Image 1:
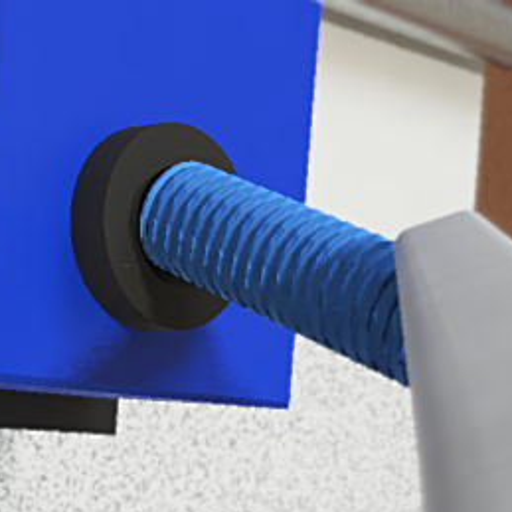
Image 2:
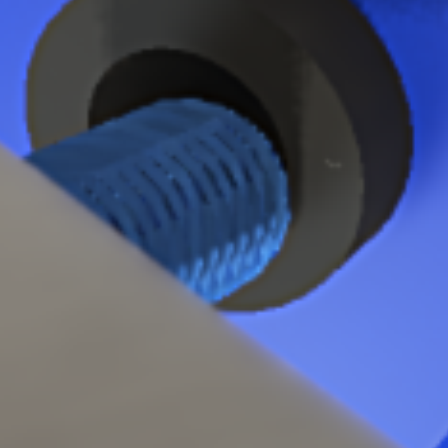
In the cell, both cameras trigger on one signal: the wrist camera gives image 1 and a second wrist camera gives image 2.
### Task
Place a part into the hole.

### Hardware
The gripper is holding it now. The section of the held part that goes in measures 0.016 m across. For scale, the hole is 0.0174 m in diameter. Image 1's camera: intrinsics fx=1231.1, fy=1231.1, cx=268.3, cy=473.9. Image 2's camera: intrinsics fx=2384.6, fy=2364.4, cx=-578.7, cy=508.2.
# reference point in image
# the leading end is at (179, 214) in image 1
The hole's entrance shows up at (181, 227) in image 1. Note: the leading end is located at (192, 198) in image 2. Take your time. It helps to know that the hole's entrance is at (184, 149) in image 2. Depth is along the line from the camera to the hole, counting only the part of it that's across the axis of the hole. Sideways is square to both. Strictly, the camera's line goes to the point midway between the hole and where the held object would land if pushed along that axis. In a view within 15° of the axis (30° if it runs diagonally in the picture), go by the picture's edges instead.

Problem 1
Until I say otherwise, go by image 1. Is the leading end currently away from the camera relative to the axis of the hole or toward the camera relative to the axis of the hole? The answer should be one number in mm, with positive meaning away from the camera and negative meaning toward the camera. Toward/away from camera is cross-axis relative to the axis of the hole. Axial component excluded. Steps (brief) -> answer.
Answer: Image 1: leading end at (179, 214), hole at (181, 227)
Image 2: leading end at (192, 198), hole at (184, 149)
Let g be the gap along the axis, d the offset away from image 1's camera, and s the offset downward in image 1
s ≈ -1.7 mm
In image 1 it looks -0.1 mm out along the axis: 0.71 g + 0.71 d = -0.1
In image 2 it looks 3.2 mm across the axis (down is positive): -0.88 d - 0.48 s = 3.2
Solving: g = 2.6 mm, d = -2.7 mm
Answer: -2.7
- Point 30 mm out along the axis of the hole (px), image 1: (347, 216)
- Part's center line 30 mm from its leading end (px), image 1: (338, 285)
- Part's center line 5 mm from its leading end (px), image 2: (164, 211)
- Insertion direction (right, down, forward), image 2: [0.70, -0.54, 0.46]
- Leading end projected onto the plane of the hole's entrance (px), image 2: (211, 181)
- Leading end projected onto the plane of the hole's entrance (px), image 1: (166, 215)
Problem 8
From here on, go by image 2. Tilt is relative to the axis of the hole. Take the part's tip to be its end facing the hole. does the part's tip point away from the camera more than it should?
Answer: yes
